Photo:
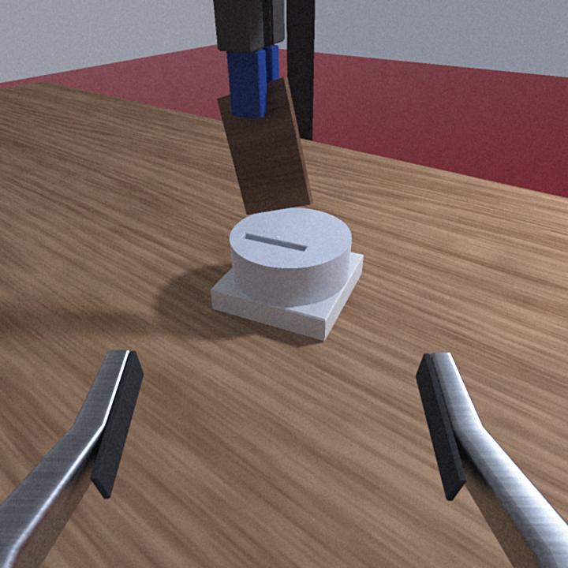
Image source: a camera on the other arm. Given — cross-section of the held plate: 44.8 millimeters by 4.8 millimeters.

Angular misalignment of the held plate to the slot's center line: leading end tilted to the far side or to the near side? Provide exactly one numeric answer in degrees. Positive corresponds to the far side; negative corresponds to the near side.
-18.4
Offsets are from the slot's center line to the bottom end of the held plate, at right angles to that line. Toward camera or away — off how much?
11.3 mm toward the camera.
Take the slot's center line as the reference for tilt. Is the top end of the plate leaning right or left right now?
Left
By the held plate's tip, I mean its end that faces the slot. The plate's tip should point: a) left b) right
a
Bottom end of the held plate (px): (279, 209)
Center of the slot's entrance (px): (273, 241)
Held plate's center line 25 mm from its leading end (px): (269, 168)
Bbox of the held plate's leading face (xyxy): [246, 203, 313, 215]
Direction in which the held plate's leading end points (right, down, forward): [0.22, 0.93, 0.29]
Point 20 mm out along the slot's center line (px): (272, 215)
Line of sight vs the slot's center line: 59.8°
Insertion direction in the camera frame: [0.02, 0.81, 0.58]
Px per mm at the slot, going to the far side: 0.7
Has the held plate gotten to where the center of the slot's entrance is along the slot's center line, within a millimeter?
No
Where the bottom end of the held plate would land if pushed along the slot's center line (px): (280, 250)
